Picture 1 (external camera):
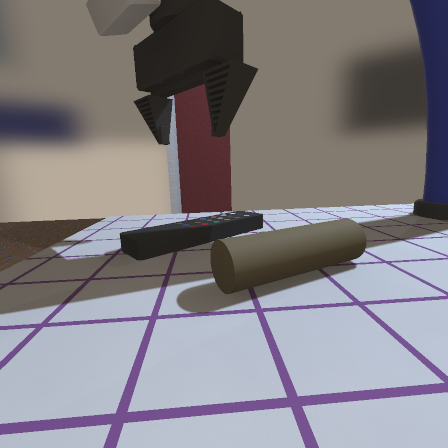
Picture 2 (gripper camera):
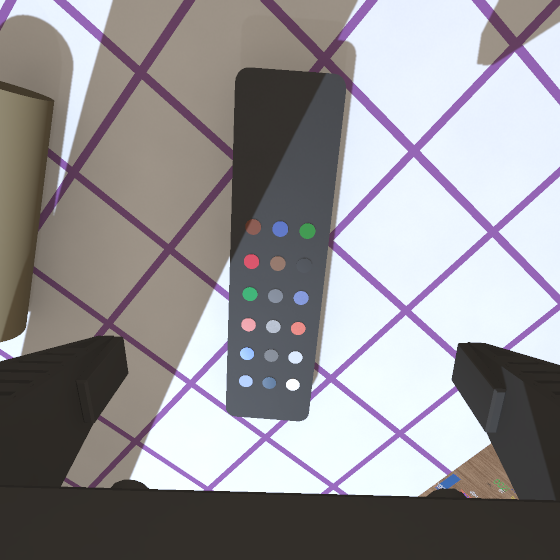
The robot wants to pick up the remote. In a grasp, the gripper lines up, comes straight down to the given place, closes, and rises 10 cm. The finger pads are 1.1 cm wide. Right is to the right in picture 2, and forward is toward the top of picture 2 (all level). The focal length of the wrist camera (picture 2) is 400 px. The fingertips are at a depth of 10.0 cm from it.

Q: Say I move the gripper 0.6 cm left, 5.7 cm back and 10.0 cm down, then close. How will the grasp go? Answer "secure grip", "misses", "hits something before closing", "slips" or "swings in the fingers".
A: secure grip

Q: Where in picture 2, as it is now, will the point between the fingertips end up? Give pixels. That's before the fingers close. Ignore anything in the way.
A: (278, 353)

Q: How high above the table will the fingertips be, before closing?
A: 0.4 cm

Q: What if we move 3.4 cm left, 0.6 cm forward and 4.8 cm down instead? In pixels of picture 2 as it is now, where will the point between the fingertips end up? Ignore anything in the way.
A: (196, 272)

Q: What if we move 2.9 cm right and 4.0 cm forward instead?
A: (423, 199)

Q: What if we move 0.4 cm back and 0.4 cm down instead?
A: (288, 361)

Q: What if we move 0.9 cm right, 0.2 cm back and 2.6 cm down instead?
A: (317, 320)

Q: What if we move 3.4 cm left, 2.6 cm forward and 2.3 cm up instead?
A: (96, 296)

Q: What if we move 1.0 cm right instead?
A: (328, 358)
